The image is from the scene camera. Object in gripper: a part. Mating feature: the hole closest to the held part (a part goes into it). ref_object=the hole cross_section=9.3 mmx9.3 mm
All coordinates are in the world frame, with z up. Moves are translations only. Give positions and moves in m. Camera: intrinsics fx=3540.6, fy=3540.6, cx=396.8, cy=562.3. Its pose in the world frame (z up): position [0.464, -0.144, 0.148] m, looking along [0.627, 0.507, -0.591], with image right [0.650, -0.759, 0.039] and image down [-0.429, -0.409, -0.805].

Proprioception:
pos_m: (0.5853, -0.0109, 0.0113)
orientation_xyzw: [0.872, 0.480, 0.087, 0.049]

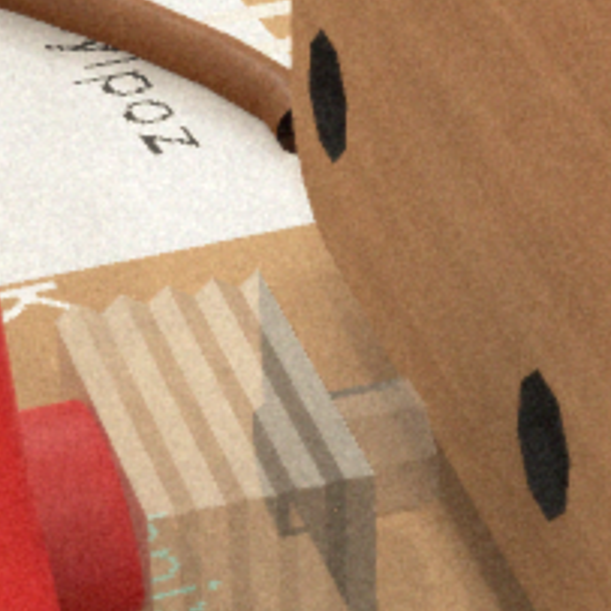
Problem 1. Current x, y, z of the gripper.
(0.5853, -0.0109, 0.0113)
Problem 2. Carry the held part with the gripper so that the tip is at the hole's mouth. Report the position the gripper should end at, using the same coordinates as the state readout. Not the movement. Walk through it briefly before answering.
Now at (0.5853, -0.0109, 0.0113)
Move by (0.0038, -0.0071, 0.0012)
x: 0.5853 + 0.0038 = 0.5891
y: -0.0109 - 0.0071 = -0.0180
z: 0.0113 + 0.0012 = 0.0125
Final answer: (0.5891, -0.0180, 0.0125)
